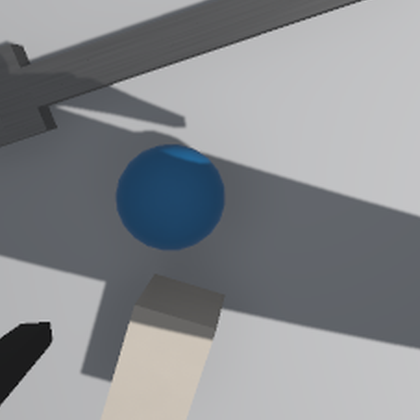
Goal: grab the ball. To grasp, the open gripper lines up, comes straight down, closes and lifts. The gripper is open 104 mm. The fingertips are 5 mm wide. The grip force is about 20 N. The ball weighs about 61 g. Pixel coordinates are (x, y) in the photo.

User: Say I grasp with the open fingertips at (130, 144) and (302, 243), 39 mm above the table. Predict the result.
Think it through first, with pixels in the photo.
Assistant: Way in: clear.
The fingers overlap it by 15 mm from their tips.
They only catch its edge, so the first finger pushes it aside.
Answer: A finger catches its edge, and pushes it aside.
